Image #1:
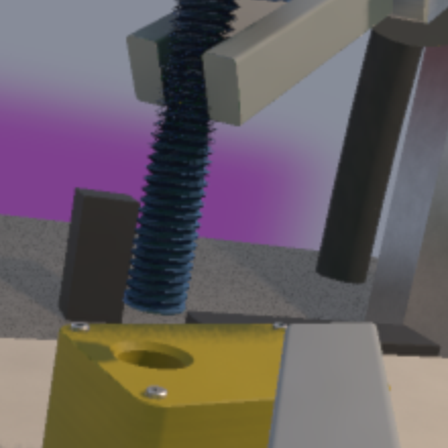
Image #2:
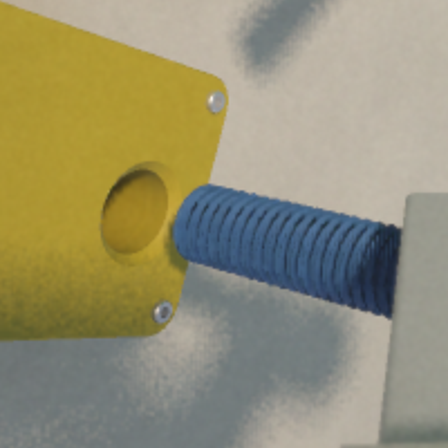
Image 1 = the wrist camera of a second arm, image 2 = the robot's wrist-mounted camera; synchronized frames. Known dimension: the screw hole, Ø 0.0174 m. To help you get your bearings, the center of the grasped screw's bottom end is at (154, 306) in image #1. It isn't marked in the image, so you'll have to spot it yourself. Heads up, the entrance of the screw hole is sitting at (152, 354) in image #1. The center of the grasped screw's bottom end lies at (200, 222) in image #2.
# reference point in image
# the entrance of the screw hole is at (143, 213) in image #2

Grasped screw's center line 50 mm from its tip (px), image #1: (189, 105)
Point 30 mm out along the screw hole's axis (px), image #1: (171, 240)
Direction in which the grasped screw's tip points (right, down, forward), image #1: [-0.21, 0.96, 0.20]
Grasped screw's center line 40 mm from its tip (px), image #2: (370, 265)
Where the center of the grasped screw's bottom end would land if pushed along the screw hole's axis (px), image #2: (152, 209)
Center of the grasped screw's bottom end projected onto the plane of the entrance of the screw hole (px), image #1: (145, 356)
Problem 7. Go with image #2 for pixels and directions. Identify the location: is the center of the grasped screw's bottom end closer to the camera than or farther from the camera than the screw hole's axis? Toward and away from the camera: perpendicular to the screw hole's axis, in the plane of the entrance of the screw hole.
Farther
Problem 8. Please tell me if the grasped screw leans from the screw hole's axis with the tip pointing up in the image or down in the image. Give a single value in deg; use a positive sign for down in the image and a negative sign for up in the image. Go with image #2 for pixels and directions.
0
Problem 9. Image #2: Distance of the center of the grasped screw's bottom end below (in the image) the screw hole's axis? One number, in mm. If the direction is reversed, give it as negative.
-1.2
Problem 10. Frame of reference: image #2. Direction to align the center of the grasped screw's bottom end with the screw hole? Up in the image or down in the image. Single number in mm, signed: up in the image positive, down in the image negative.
-1.2
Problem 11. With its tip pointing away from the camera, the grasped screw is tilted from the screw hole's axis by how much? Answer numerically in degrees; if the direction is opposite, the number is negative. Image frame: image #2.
0
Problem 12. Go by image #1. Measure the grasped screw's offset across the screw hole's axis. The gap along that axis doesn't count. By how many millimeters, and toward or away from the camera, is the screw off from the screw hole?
2.0 mm toward the camera.
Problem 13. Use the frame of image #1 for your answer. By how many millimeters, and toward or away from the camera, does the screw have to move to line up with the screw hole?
2.0 mm away from the camera.
